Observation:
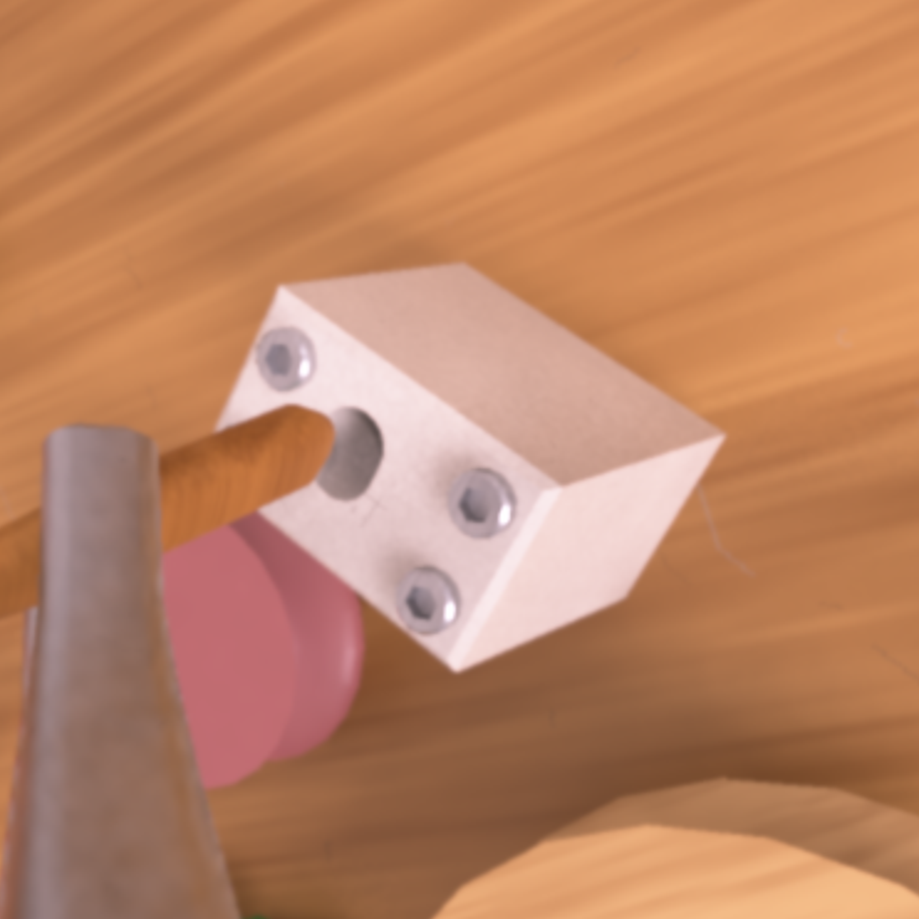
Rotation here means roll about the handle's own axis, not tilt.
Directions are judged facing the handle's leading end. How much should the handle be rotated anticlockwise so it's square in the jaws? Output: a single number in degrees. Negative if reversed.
10
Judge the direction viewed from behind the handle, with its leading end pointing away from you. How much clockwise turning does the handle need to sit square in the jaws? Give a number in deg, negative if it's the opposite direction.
10
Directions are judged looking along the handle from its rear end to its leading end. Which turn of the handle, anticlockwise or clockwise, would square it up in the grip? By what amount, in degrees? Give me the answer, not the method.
10° clockwise
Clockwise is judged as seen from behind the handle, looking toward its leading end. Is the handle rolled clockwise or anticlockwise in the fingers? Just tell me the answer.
anticlockwise
